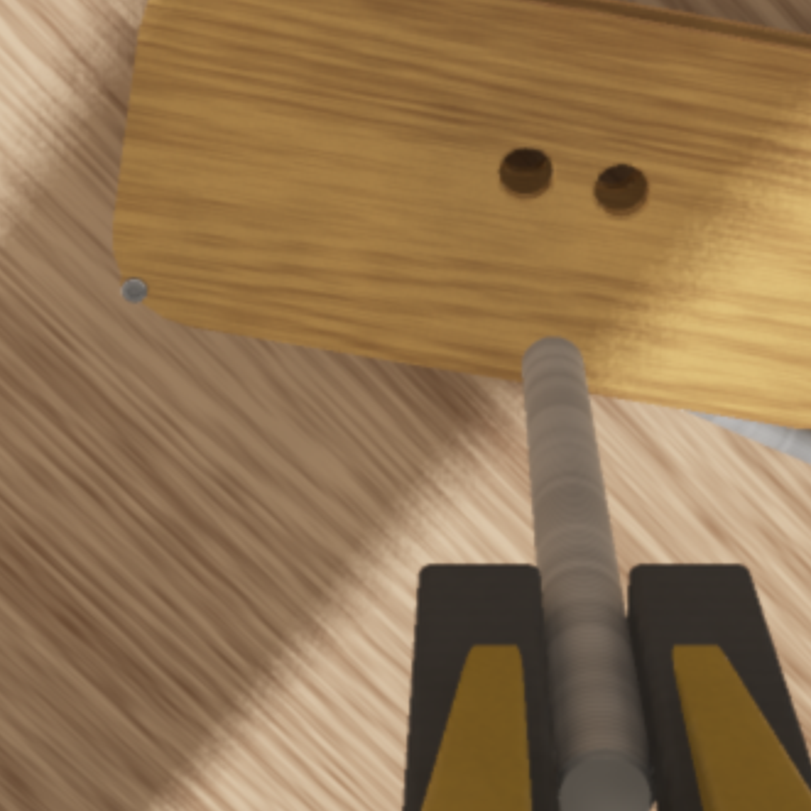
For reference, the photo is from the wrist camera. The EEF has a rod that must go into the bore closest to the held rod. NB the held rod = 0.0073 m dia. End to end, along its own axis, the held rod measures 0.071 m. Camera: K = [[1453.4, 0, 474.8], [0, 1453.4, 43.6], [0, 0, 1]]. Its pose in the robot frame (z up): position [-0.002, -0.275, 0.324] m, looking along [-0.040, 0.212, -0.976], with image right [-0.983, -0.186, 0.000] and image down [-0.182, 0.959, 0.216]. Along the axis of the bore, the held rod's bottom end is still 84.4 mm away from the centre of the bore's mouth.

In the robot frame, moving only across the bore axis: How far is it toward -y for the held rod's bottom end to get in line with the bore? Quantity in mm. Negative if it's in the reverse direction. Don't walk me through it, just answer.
-3.4
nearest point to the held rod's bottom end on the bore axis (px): (550, 390)
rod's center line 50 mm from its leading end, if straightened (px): (583, 618)
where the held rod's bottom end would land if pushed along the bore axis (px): (527, 156)
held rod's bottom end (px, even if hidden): (552, 363)
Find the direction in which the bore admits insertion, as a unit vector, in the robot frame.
[0.00, 0.00, -1.00]
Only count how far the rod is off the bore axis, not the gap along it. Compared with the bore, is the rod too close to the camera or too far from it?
Too close
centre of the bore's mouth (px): (526, 174)
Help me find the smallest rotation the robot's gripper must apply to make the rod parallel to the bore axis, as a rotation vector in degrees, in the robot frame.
[0, 0, 0]
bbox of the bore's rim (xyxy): [498, 148, 553, 200]
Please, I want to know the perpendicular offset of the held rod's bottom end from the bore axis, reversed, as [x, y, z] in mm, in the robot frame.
[-0.5, 3.4, 0.0]
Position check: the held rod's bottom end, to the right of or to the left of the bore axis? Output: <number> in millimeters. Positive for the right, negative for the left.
0.6
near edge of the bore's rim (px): (523, 148)
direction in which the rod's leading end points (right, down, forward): [0.00, -0.22, 0.98]
